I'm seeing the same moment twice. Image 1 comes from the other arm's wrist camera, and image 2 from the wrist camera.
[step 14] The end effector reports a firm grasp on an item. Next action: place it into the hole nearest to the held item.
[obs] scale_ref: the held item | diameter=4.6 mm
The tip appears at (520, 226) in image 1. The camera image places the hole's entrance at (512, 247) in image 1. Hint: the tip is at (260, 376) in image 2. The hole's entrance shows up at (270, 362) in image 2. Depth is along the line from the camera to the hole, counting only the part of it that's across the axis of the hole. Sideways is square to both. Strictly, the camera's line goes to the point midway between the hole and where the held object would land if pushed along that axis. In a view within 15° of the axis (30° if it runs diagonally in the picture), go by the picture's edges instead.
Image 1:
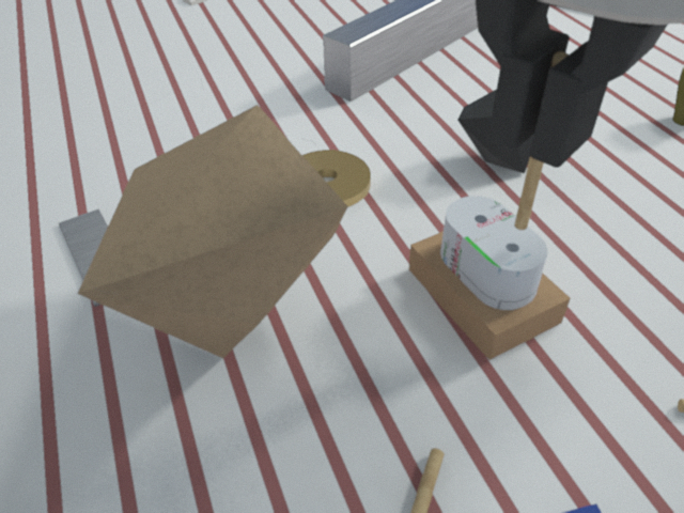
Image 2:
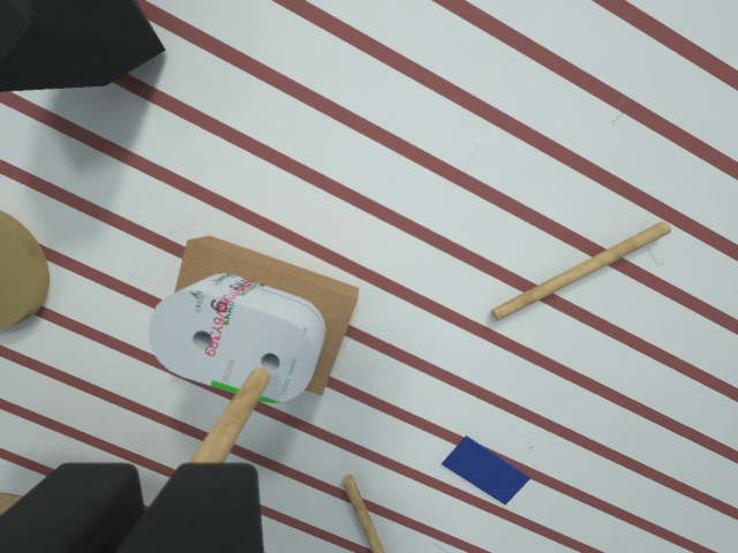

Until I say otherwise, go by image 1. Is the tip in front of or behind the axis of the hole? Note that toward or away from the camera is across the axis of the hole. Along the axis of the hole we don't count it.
behind
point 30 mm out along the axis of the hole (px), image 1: (528, 180)
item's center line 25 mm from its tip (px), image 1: (535, 167)
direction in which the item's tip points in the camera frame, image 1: [0.02, 0.71, 0.70]
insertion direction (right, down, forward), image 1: [0.02, 0.71, 0.70]
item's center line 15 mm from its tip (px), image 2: (236, 415)
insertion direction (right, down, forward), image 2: [0.00, -0.21, 0.98]
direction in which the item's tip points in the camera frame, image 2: [0.00, -0.21, 0.98]
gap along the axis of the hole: 9.6 mm
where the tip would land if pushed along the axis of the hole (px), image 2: (272, 357)
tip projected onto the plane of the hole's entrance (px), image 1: (515, 246)
